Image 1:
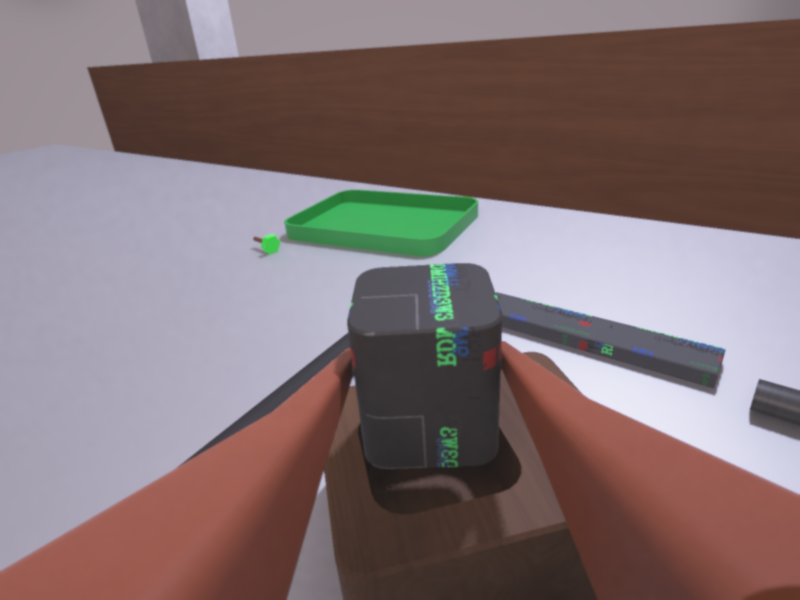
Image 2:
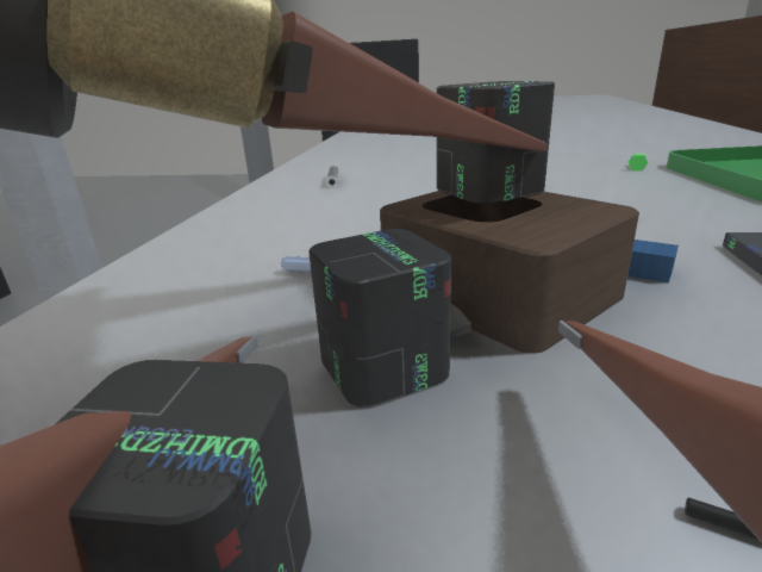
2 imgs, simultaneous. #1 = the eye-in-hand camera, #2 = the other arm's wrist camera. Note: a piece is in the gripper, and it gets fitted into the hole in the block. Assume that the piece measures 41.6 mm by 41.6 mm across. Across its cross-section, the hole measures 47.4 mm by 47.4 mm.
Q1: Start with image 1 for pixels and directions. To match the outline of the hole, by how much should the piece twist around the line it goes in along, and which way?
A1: Anticlockwise, 14°.
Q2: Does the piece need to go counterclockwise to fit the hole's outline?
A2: Yes
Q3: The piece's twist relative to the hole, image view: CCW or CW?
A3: CW
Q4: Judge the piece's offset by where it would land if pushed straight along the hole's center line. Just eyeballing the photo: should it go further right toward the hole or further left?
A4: It should go further right.
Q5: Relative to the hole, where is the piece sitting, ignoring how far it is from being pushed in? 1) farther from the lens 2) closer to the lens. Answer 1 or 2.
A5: 1
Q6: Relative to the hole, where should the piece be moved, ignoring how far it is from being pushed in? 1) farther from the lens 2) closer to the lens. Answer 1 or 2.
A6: 2
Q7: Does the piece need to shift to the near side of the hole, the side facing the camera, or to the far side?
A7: near
